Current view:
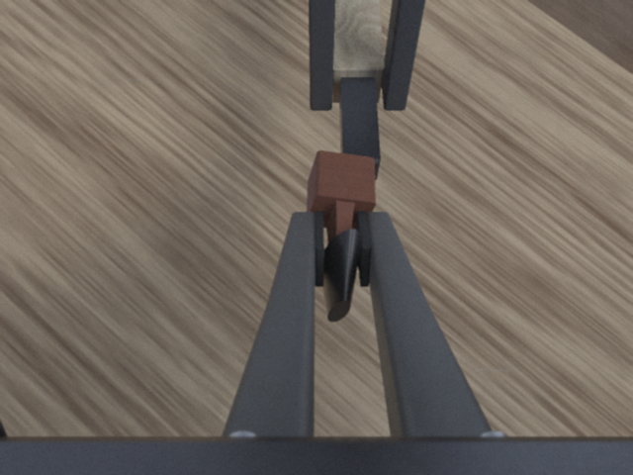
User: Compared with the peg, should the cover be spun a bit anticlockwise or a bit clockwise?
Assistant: anticlockwise

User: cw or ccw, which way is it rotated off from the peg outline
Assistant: cw

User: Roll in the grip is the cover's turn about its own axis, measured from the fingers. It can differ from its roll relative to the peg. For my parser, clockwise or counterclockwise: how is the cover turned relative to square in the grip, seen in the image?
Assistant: clockwise

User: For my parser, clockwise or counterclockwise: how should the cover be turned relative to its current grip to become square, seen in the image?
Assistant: counterclockwise

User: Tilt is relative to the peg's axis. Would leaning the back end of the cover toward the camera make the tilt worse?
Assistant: Yes

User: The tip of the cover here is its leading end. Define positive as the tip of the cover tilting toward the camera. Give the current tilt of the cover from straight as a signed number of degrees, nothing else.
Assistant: -2

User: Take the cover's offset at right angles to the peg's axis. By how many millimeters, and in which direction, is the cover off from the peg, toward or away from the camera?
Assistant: 2.3 mm toward the camera

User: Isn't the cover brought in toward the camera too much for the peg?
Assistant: Yes

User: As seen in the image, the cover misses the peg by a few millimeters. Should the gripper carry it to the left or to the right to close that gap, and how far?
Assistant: To the right, 6.5 mm

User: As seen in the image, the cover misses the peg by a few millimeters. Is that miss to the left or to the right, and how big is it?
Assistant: To the left, 6.5 mm
